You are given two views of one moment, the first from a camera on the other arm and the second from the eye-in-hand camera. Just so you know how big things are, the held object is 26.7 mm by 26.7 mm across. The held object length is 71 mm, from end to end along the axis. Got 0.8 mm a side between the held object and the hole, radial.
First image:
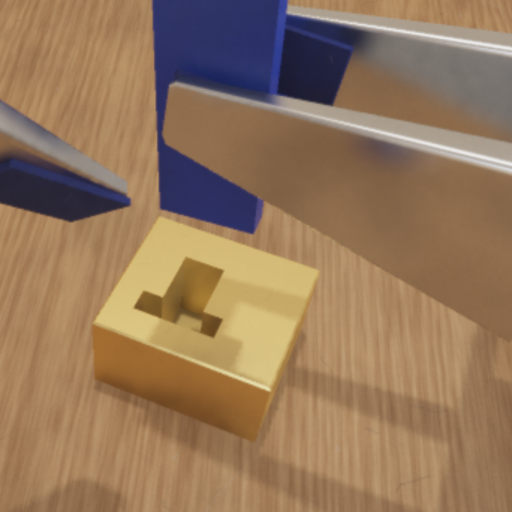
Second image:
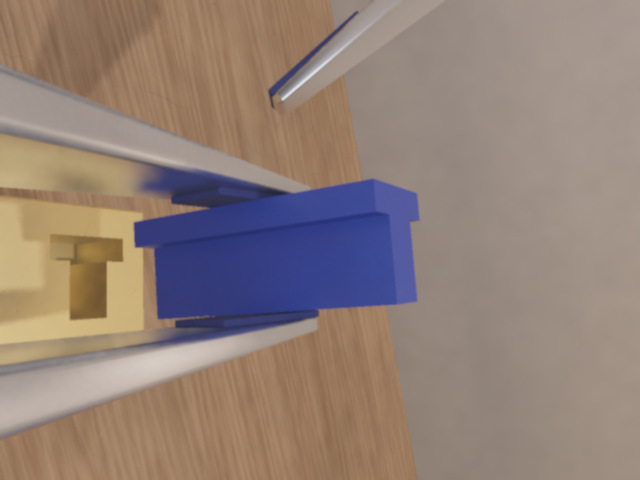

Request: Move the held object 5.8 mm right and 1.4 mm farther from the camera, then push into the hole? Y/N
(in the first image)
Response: No. That move goes the wrong way. Swing the held object's back end 4.0 degrees right, pivoting on its tip. Shift the held object 5.8 mm left and 1.4 mm farther from the camera. Then guide it straight in.
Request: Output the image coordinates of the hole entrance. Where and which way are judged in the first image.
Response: (189, 292)
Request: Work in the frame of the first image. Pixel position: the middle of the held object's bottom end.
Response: (222, 189)
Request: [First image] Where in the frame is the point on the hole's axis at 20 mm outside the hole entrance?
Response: (194, 250)
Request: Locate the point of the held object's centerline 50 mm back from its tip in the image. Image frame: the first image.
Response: (232, 16)
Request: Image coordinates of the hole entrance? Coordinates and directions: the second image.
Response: (88, 277)
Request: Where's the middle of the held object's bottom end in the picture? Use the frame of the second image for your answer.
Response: (171, 271)
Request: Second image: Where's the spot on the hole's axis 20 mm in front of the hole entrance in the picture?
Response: (127, 274)
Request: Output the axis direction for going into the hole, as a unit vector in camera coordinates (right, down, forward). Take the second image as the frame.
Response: [-0.84, 0.08, 0.54]
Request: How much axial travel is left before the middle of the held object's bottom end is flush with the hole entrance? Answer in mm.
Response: 46.8 mm
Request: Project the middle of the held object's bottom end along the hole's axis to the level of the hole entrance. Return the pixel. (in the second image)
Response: (73, 278)
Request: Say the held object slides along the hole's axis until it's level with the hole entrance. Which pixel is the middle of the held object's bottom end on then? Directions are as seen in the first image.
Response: (206, 297)
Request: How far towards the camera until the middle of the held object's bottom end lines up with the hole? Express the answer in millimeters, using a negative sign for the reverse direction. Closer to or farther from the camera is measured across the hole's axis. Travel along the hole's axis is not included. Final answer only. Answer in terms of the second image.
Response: -5.9
